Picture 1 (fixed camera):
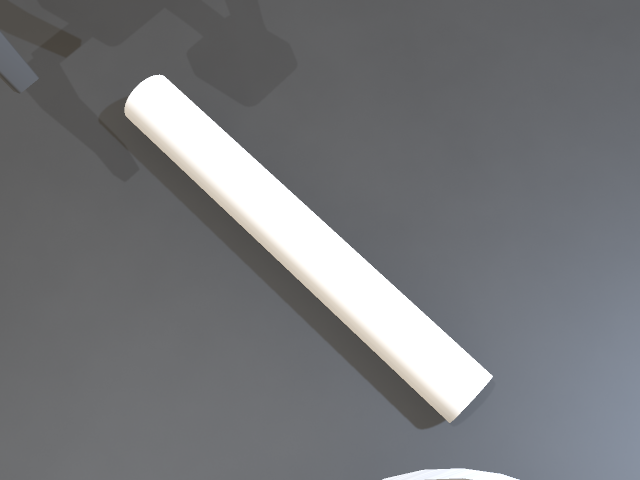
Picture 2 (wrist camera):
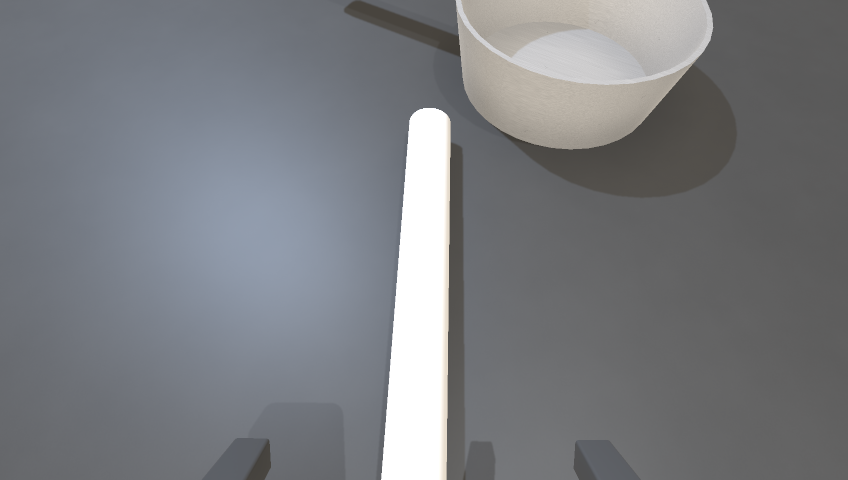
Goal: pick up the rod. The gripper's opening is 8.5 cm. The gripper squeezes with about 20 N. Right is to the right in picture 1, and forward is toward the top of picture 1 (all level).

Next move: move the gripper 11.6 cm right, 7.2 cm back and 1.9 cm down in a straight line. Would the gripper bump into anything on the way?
No.
